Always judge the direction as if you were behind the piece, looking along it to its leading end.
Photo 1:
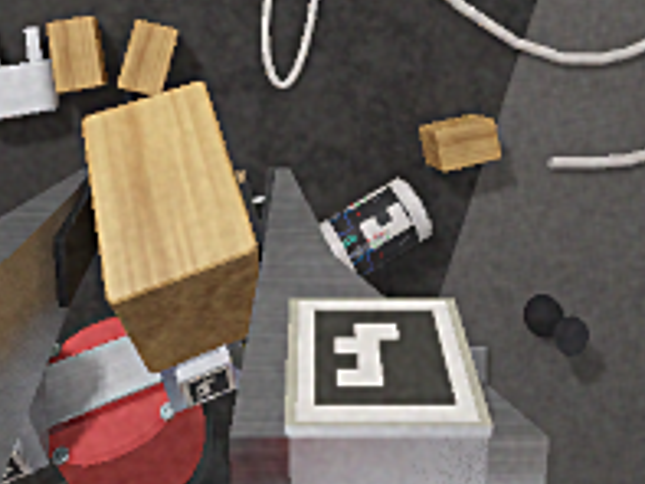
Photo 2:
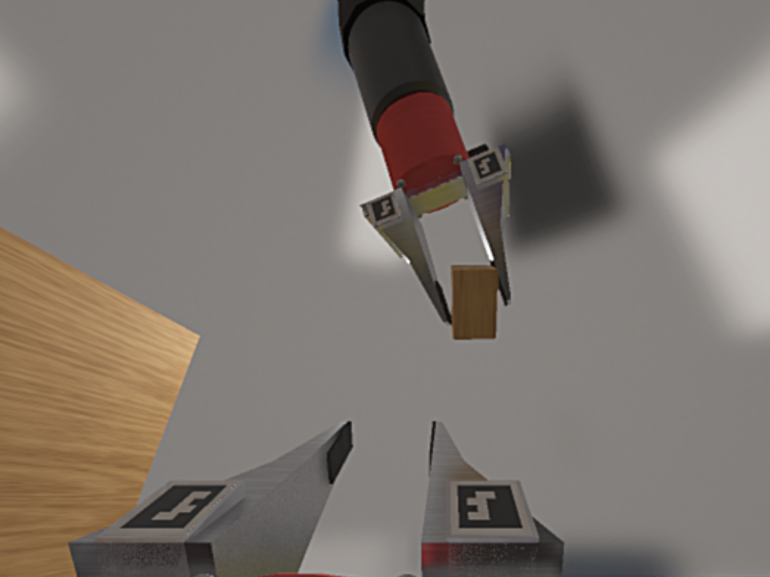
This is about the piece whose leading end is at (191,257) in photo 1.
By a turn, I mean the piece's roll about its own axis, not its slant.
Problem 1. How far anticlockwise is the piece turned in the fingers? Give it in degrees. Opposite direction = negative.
20
